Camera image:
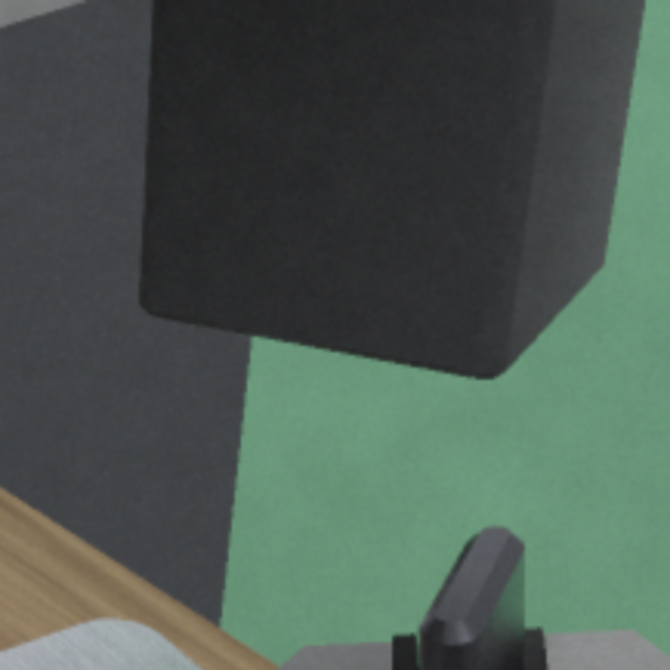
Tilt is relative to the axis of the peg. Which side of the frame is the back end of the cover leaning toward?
Right
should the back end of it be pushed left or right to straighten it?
left
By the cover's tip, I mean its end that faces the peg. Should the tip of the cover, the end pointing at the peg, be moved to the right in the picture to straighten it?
Yes
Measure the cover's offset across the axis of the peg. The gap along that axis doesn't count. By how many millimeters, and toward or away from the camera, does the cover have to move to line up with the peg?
2 mm toward the camera.
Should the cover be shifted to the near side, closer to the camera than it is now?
Yes
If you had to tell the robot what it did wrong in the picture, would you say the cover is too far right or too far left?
I'd say it's too far left.
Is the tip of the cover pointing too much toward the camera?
Yes
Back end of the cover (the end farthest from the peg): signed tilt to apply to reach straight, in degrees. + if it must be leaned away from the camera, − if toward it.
-8.6°
